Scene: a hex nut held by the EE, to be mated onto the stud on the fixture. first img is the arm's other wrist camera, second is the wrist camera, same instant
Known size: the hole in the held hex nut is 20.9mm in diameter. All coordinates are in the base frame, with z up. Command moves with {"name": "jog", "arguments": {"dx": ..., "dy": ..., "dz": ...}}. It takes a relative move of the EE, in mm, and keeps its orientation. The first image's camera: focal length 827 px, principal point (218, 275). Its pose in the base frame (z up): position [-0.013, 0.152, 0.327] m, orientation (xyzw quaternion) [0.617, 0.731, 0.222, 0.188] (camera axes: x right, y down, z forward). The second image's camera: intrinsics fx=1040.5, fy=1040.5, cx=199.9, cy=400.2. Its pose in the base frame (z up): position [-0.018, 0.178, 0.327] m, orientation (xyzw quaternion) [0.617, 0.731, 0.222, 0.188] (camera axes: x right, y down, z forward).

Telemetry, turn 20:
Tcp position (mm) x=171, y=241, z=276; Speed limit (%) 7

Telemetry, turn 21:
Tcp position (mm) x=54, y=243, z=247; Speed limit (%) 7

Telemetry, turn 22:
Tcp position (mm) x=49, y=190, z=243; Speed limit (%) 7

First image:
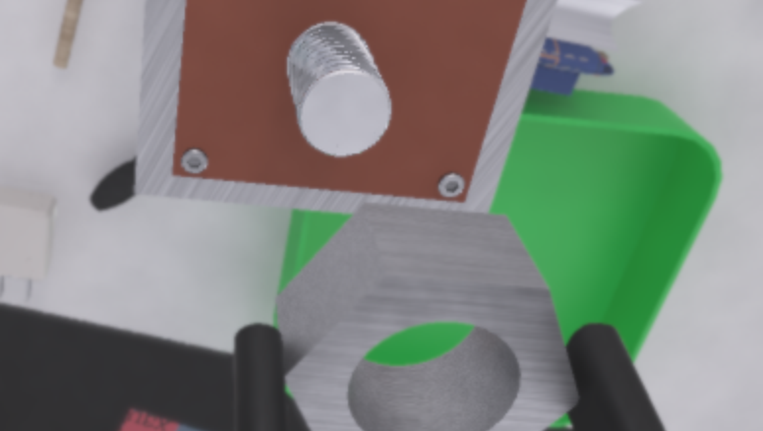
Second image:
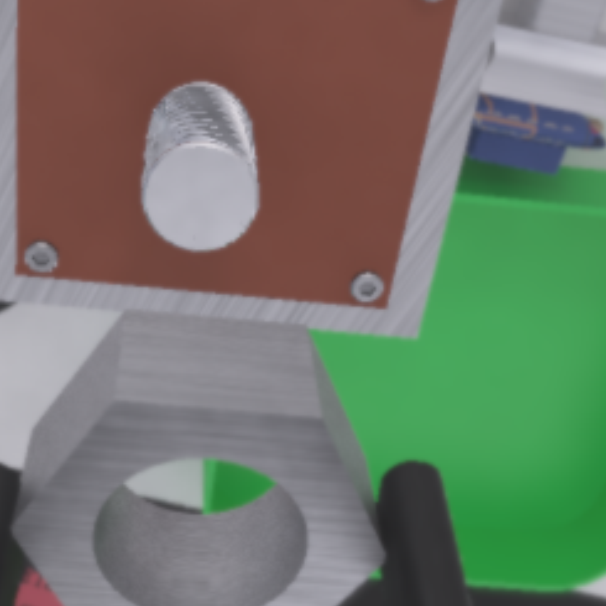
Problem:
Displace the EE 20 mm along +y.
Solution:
{"name": "jog", "arguments": {"dx": 0, "dy": 20, "dz": 0}}

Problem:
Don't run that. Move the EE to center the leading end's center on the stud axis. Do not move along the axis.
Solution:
{"name": "jog", "arguments": {"dx": 0, "dy": 0, "dz": 0}}
